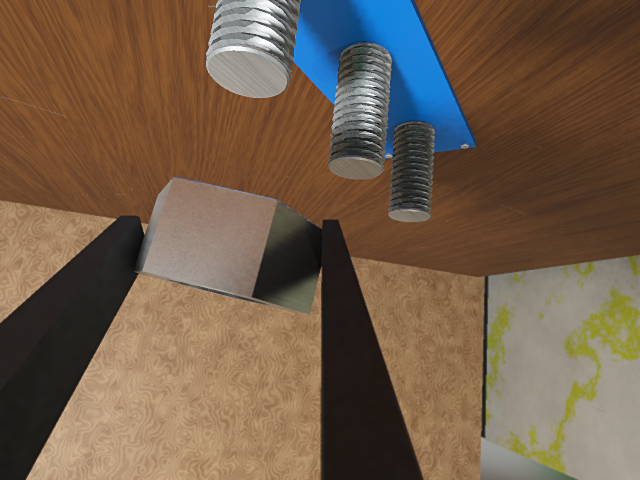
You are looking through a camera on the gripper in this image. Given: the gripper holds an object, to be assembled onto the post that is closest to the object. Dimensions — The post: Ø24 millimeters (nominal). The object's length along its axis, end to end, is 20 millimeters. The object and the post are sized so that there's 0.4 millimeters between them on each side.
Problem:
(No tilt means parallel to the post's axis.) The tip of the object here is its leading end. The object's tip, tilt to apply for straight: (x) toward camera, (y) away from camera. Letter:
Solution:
y
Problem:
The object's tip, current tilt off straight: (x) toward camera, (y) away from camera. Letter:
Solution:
x
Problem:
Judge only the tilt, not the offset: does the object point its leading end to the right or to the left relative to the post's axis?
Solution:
Right
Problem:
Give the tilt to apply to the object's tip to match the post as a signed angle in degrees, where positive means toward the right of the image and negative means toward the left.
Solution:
-7°
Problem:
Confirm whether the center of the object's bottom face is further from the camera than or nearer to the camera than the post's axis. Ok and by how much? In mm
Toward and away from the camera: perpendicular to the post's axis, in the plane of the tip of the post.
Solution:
4 mm nearer
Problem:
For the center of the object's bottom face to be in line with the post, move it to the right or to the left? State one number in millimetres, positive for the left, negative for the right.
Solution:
4
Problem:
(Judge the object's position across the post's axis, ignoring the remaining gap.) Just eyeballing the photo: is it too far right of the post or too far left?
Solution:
It's too far right.
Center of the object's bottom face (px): (242, 213)
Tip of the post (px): (247, 76)
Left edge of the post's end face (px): (208, 67)
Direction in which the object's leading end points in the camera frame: [0.23, -0.95, 0.21]
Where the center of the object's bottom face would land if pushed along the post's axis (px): (264, 72)
